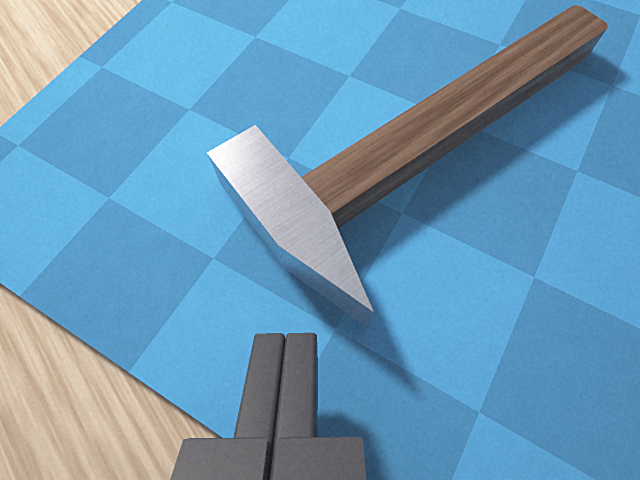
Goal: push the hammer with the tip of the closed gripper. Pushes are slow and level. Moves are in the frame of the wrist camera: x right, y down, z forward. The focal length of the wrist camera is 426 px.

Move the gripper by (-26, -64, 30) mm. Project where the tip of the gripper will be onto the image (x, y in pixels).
(227, 168)

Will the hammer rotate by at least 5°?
Yes.

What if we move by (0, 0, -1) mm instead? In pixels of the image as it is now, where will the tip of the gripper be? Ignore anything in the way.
(286, 353)

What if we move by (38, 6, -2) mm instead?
(407, 371)

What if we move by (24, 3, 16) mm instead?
(356, 348)

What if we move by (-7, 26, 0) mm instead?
(266, 433)
